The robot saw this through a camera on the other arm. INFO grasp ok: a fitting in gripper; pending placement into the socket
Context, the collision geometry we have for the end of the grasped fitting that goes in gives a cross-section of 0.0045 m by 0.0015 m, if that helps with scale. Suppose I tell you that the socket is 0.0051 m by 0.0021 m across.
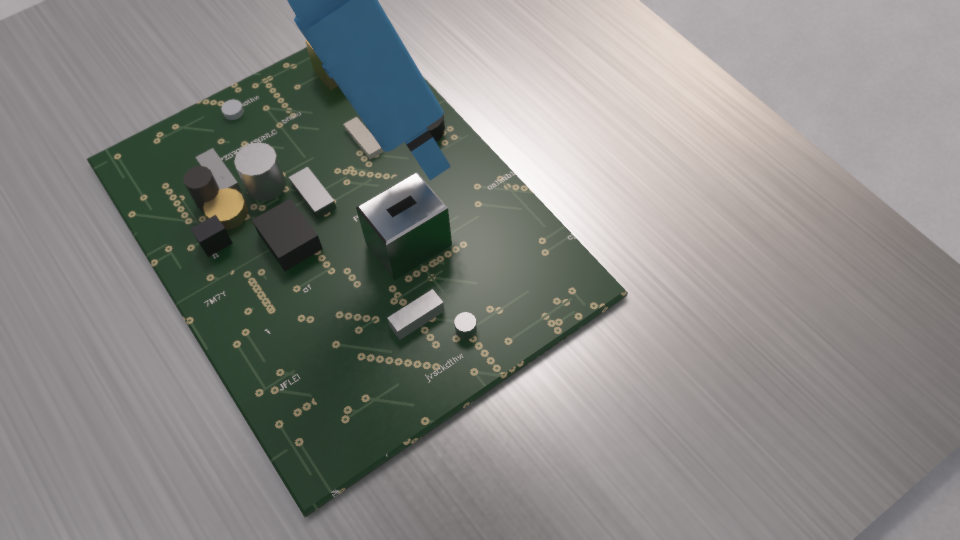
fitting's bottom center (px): (439, 171)
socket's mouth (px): (401, 206)
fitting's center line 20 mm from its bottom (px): (384, 87)
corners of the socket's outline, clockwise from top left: (386, 209), (410, 195), (417, 203), (392, 217)
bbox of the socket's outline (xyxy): [386, 195, 417, 217]

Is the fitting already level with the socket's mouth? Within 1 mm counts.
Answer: yes
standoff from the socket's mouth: 0.9 mm
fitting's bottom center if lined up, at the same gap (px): (401, 203)
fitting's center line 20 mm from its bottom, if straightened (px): (429, 93)
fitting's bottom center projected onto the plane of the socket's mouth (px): (439, 174)

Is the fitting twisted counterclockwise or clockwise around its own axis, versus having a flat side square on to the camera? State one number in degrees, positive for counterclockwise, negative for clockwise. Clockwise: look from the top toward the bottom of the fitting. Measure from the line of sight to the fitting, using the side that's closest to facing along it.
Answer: 2

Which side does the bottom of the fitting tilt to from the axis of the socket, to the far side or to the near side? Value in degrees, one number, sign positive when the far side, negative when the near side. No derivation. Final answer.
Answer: -13

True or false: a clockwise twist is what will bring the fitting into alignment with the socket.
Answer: False

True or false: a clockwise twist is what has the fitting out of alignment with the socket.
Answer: True

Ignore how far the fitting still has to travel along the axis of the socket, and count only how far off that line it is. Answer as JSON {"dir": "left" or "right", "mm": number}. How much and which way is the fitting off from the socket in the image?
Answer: {"dir": "right", "mm": 7.4}

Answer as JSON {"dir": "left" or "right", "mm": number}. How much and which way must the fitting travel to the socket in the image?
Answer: {"dir": "left", "mm": 7.4}

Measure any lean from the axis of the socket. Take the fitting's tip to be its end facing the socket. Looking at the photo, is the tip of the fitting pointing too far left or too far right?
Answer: It's pointing too far right.

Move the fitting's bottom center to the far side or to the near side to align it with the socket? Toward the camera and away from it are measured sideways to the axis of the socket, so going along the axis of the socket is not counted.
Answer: near side

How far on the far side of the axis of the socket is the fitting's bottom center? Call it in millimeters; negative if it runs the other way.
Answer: 5.6
